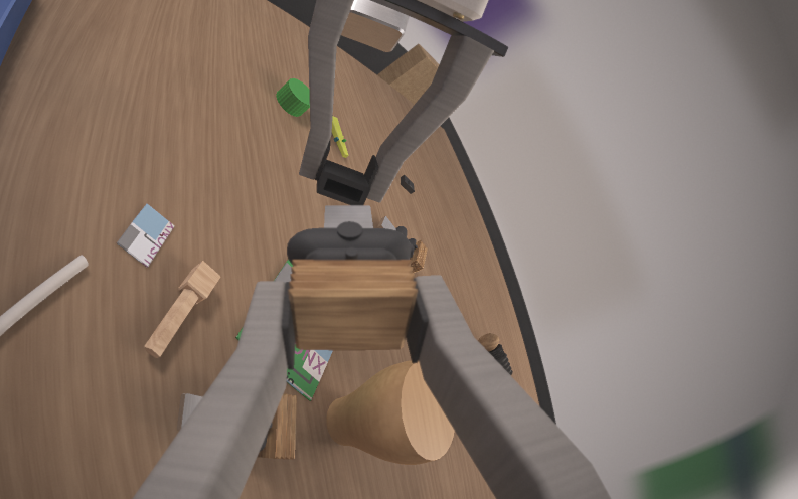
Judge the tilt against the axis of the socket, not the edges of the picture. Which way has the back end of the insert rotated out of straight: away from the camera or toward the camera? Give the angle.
Away from the camera, 14°
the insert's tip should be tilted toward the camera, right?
no
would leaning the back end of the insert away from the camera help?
no
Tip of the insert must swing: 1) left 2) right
1
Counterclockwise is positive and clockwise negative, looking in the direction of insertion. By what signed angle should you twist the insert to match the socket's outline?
-22°
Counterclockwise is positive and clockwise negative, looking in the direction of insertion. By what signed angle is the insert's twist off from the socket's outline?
+22°
